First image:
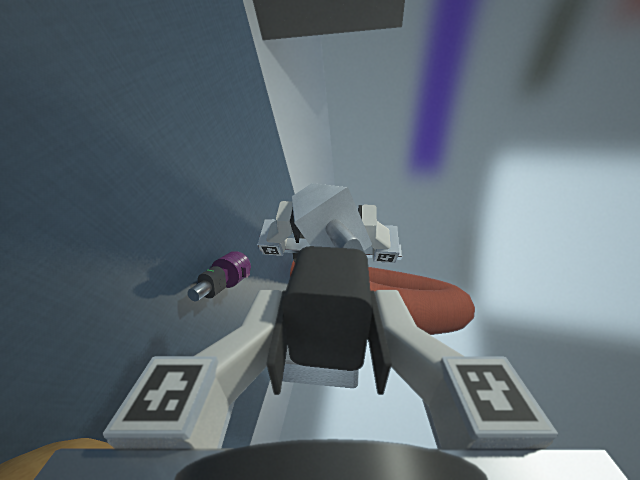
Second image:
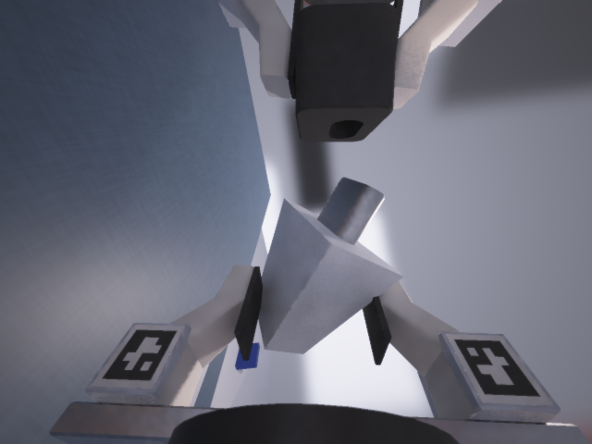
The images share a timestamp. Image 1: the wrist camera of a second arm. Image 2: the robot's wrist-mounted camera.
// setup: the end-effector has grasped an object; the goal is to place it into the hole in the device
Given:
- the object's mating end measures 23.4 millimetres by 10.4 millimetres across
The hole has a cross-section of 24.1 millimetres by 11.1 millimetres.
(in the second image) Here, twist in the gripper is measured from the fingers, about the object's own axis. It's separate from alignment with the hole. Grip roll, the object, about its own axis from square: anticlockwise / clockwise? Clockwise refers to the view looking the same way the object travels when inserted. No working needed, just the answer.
clockwise
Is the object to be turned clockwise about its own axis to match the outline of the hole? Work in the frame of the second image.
no
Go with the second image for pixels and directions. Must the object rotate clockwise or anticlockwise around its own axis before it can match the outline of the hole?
anticlockwise
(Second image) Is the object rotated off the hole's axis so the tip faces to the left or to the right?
right
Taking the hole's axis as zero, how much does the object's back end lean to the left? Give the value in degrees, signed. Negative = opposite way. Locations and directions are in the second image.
29
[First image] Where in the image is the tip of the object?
[355, 254]
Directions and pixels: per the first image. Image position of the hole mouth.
[338, 281]
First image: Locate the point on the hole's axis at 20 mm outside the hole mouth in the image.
[341, 254]
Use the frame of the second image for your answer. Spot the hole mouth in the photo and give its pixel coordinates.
[344, 130]
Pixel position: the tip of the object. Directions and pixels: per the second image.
[362, 185]
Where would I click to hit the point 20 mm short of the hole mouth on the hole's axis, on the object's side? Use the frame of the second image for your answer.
[342, 183]
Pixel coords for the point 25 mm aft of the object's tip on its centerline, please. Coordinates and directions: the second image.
[329, 239]
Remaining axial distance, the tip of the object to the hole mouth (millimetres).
20.8 mm
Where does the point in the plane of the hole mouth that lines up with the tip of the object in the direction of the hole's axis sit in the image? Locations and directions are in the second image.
[364, 130]
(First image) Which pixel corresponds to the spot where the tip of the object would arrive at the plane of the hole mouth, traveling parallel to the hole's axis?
[355, 283]
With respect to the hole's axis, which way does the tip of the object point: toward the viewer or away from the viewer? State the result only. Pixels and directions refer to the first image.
away
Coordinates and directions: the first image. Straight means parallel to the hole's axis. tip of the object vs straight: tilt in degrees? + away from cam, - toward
+2°
